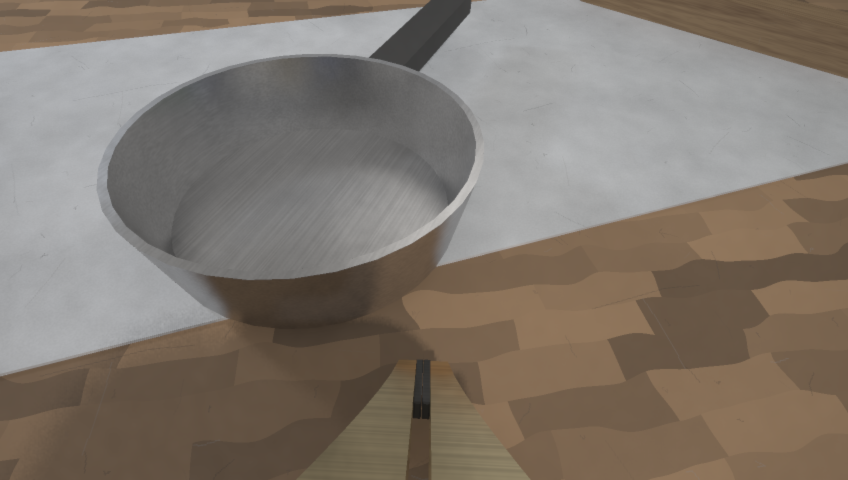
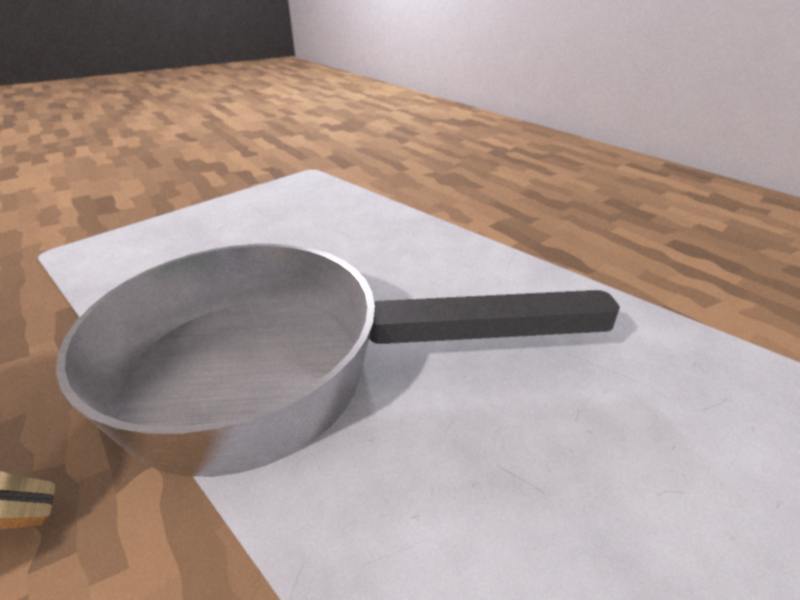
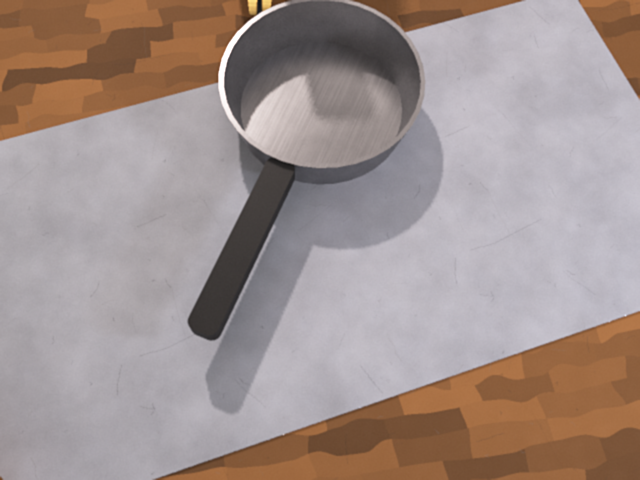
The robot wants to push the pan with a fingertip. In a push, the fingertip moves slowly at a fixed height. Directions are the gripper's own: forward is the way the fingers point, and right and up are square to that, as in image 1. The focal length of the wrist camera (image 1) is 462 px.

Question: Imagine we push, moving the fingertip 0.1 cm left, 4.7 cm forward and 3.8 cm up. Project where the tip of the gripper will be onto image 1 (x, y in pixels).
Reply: (426, 242)

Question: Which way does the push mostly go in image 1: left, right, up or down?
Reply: up

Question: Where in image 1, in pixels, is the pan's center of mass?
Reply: (322, 175)

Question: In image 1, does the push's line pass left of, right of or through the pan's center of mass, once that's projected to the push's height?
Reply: Right of it

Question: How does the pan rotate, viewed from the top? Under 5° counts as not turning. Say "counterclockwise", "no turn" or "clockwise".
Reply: counterclockwise

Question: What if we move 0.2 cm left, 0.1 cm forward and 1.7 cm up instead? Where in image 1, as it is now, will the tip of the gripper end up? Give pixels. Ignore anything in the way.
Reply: (421, 318)

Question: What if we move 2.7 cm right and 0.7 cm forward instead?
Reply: (496, 362)

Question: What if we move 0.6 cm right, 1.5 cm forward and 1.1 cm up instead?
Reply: (441, 323)

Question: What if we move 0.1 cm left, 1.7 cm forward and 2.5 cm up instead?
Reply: (424, 286)

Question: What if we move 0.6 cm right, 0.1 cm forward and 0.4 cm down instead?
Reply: (439, 374)

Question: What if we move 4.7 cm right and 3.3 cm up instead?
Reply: (562, 282)
